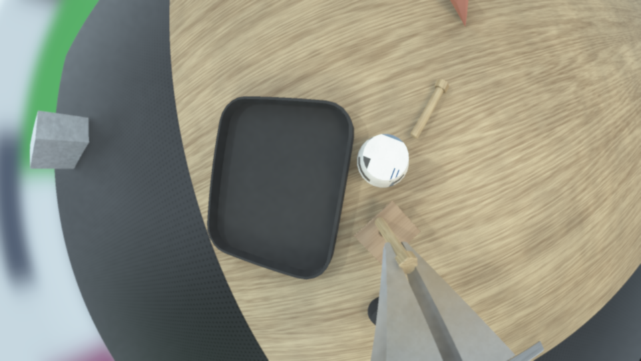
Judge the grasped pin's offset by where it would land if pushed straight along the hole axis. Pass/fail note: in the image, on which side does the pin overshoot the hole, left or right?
Left

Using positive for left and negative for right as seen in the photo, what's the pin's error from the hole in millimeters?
+3.7 mm

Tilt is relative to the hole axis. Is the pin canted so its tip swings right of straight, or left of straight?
Left

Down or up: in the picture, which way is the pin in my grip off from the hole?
up

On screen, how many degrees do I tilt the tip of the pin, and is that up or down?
13°, down
